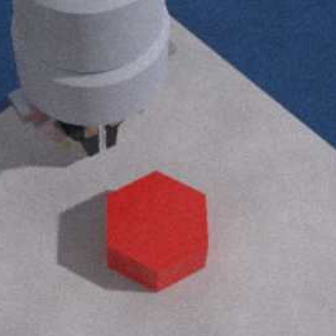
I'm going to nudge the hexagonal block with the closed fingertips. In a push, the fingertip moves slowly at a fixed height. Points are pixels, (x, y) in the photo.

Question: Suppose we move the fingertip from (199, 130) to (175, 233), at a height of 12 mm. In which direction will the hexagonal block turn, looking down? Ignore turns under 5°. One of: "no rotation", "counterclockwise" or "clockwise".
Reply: clockwise
